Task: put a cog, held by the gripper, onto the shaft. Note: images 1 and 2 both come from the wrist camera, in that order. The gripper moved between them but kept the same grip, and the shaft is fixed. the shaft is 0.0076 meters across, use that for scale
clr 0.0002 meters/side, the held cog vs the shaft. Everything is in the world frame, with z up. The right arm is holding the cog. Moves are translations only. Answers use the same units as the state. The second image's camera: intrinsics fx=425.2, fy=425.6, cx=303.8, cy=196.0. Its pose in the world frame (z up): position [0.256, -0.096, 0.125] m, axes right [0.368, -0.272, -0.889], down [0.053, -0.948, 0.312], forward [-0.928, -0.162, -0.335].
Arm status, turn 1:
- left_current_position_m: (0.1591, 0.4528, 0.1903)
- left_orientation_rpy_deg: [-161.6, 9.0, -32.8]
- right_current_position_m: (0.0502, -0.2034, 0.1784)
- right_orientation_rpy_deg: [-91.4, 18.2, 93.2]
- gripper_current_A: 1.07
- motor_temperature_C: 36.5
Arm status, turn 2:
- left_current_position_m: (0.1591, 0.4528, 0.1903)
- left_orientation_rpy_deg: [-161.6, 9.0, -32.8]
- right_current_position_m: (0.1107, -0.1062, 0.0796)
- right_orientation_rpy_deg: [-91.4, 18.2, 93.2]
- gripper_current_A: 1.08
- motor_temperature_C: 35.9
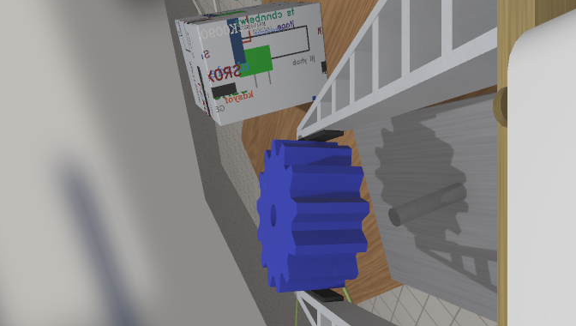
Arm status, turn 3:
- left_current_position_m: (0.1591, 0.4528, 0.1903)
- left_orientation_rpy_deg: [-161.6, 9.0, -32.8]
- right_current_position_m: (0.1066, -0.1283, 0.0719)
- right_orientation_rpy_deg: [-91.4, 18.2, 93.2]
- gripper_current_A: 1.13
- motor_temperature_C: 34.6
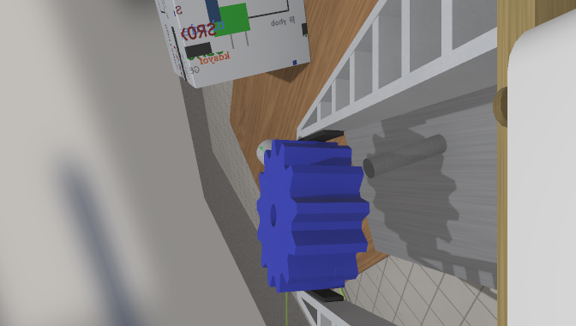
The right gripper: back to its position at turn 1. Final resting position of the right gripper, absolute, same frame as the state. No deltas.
(0.0502, -0.2034, 0.1784)
